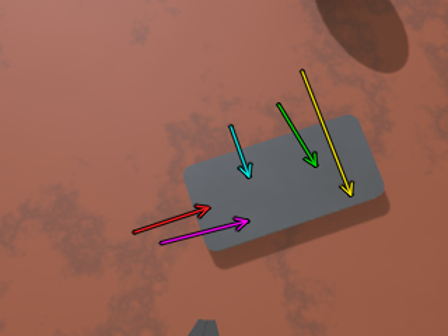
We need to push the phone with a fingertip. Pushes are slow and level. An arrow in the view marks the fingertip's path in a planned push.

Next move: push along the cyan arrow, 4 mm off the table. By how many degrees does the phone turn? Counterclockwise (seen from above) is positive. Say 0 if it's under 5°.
18

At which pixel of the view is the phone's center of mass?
[283, 182]

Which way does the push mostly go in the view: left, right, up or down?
down

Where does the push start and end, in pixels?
From [230, 126] to [248, 176]
